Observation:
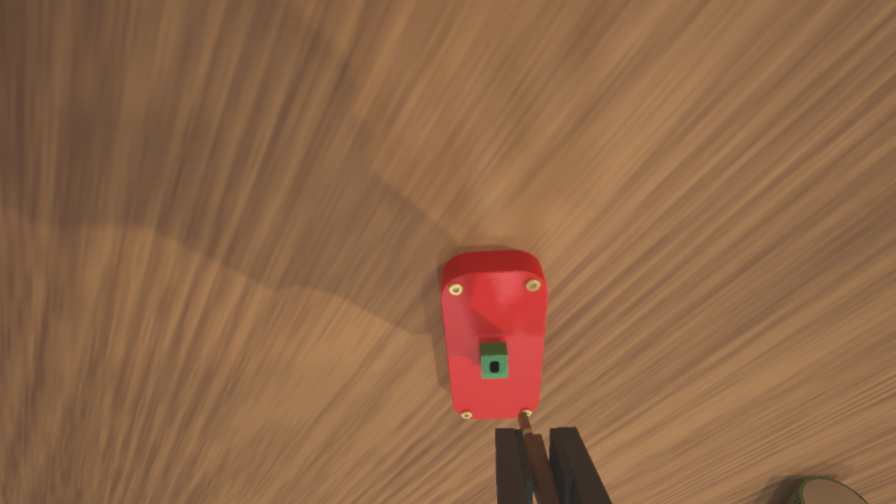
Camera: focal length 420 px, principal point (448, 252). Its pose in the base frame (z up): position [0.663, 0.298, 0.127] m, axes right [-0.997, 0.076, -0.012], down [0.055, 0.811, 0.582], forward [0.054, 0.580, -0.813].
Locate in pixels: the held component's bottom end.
(521, 415)
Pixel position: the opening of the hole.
(494, 367)
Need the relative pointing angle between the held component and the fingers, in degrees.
27.3°
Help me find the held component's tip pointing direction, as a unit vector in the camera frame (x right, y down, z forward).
[-0.15, -0.64, 0.75]
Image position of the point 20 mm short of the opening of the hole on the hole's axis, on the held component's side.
(499, 416)
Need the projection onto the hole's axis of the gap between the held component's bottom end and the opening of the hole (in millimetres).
20 mm
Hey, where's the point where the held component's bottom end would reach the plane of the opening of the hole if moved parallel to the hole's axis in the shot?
(514, 367)
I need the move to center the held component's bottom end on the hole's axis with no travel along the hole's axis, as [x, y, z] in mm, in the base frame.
[7.4, -0.5, 0.0]
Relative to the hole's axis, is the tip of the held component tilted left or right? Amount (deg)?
Left, 8.7°
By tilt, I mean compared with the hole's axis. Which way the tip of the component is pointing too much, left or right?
It points too much to the left.
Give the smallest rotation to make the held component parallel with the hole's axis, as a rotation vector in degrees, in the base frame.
[6, 9, 0]
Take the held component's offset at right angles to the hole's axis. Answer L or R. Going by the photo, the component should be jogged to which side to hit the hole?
L
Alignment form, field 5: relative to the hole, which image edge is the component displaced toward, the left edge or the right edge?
Right edge
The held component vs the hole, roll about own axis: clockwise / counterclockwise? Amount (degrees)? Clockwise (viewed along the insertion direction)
Clockwise, 1.5°
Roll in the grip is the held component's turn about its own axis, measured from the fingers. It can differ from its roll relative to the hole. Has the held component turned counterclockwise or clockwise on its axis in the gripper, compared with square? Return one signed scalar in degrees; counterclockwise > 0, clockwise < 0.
-0.4
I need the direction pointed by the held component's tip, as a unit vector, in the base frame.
[0.16, -0.10, -0.98]
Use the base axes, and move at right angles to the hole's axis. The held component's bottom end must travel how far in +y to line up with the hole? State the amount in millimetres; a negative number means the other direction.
0
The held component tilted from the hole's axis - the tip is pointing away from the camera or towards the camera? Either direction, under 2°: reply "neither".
Towards
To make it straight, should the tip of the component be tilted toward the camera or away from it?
The tip should be tilted 6.3° away from the camera.
